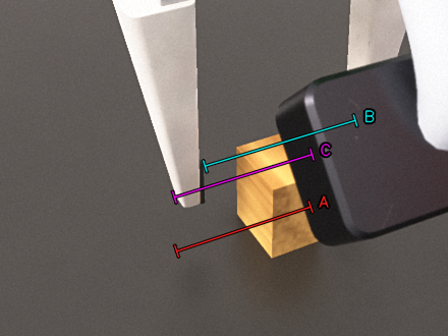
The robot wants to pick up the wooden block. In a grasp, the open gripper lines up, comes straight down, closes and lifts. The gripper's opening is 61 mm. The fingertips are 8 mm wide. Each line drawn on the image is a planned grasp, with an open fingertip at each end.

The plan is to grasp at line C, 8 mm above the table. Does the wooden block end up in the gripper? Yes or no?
No
